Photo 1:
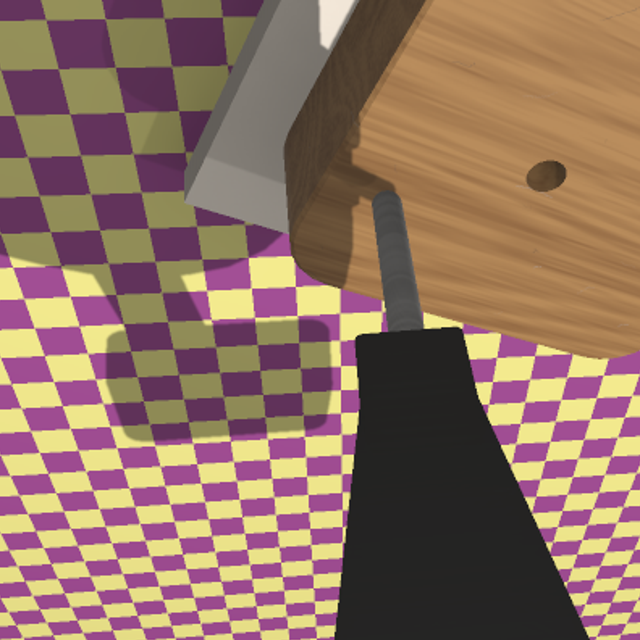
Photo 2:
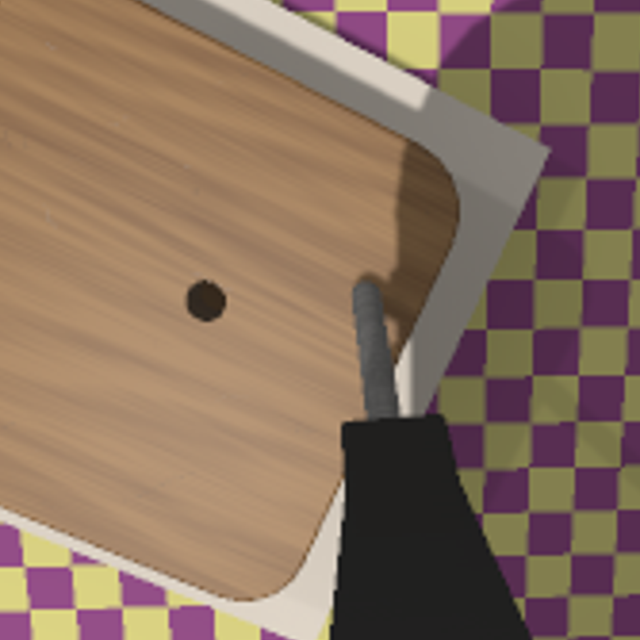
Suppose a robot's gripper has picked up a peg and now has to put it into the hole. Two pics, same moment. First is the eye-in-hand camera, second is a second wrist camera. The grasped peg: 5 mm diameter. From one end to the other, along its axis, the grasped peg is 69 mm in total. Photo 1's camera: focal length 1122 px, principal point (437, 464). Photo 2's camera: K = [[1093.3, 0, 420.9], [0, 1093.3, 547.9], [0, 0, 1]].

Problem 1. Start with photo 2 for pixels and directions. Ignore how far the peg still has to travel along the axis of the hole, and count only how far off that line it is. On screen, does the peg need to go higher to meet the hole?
No

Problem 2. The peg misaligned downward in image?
No

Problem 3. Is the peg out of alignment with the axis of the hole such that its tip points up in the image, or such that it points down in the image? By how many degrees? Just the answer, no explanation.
up, 19°

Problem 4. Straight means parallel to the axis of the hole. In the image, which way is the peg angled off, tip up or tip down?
Tip up

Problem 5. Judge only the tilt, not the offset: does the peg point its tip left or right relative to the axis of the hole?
left

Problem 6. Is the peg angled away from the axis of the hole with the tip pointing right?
no
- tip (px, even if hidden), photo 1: (386, 203)
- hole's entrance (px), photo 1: (546, 176)
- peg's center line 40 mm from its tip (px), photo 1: (405, 323)
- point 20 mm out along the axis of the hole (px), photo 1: (567, 261)
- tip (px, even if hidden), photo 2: (366, 294)
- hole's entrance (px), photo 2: (205, 301)
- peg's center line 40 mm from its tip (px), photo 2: (382, 411)
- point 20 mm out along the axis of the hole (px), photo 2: (190, 312)
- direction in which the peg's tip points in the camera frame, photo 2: [-0.10, -0.60, 0.79]
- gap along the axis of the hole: 3.8 mm
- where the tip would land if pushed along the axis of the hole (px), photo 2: (365, 292)
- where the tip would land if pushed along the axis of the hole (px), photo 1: (384, 187)

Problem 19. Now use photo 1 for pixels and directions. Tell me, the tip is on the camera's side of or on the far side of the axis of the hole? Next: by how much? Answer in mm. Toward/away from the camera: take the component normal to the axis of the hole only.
camera's side, 5.0 mm

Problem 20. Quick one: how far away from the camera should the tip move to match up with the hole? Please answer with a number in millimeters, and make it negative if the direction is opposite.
5.0
